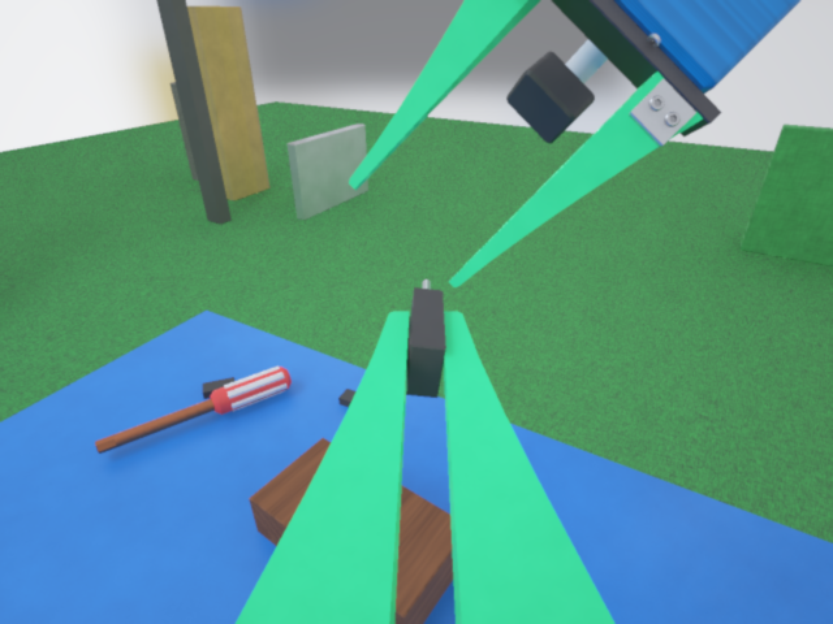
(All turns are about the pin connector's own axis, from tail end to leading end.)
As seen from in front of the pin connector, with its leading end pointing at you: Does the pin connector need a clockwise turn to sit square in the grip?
yes
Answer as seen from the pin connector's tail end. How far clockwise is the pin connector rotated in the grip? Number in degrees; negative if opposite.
7
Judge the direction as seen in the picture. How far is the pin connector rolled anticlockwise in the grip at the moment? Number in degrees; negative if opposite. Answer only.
-7
